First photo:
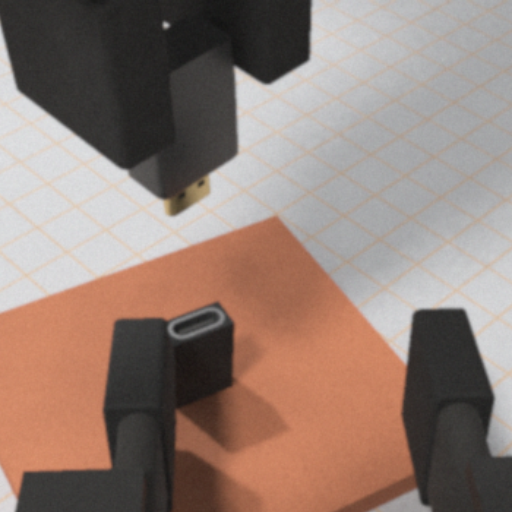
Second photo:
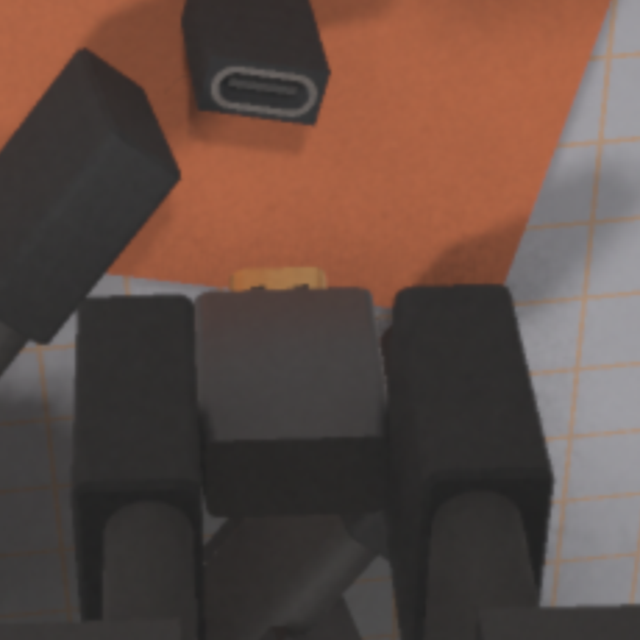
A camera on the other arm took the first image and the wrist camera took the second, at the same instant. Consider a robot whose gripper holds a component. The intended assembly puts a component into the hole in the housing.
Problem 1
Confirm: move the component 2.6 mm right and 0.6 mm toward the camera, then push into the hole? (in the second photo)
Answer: No. Swing the component's tail end 4 degrees right, pivoting on its leading end. Twist it 14 degrees clockwise, as seen from its tail end. Then make that move, and push it straight in.

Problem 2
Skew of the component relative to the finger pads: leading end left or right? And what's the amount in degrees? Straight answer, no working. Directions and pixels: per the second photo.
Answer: 0 degrees
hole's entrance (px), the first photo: (196, 323)
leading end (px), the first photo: (187, 202)
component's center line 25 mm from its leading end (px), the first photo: (173, 55)
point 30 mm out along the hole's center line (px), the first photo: (195, 185)
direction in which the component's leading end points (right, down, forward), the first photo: [0.04, 0.59, 0.81]
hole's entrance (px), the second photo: (264, 91)
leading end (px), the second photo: (277, 278)
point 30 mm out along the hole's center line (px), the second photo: (308, 272)
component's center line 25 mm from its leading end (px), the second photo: (295, 467)
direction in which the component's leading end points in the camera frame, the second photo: [-0.02, -0.65, 0.76]
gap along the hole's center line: 28.9 mm
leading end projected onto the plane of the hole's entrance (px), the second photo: (238, 103)
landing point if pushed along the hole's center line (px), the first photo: (190, 333)

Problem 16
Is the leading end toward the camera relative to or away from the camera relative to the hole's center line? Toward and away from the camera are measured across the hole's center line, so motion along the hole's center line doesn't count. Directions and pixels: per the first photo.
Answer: toward

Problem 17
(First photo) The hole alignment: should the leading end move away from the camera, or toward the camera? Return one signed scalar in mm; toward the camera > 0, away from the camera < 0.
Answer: -2.5
